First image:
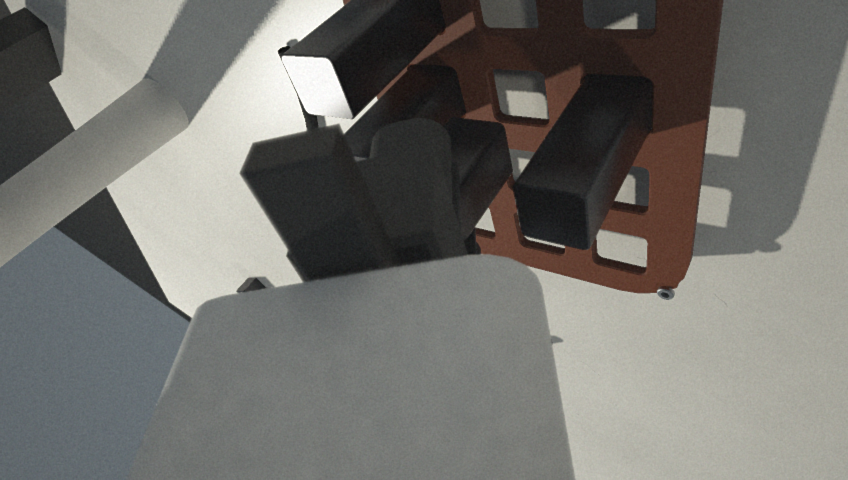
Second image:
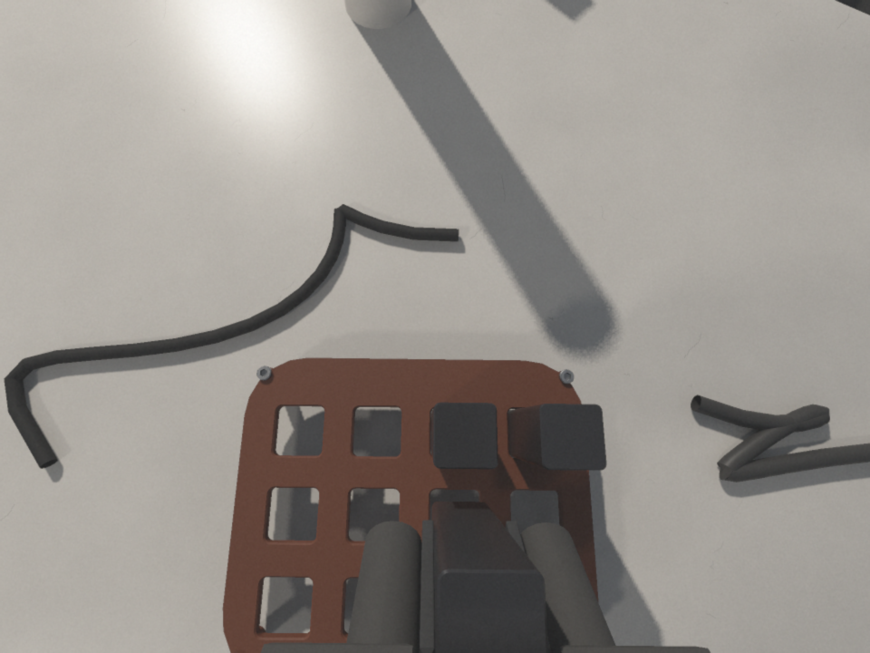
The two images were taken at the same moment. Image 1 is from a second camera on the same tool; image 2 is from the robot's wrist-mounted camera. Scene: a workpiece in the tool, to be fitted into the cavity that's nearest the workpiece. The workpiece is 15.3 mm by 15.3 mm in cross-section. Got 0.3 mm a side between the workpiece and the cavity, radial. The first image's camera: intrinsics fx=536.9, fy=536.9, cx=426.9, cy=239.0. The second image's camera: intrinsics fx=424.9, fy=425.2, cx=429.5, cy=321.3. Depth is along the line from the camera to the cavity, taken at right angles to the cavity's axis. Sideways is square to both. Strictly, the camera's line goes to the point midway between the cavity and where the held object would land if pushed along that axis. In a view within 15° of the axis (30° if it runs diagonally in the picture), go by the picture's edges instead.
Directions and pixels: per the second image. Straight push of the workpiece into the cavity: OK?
Yes. It's lined up and straight, so guide it straight in.
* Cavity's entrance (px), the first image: (518, 98)
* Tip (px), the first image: (481, 145)
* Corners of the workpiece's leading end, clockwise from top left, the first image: (447, 115), (504, 121), (514, 174), (461, 165)
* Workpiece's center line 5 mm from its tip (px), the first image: (471, 157)
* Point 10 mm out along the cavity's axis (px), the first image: (501, 120)
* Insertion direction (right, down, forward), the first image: [0.51, -0.69, 0.51]
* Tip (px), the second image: (460, 532)
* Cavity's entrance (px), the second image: (455, 516)
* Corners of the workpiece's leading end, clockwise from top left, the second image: (431, 501), (488, 501), (489, 564), (431, 563)
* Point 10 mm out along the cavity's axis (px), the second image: (457, 524)
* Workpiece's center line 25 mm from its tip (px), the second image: (469, 560)
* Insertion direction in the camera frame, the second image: [-0.01, 0.24, 0.97]
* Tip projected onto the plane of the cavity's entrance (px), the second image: (455, 516)
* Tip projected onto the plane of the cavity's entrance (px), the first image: (517, 98)
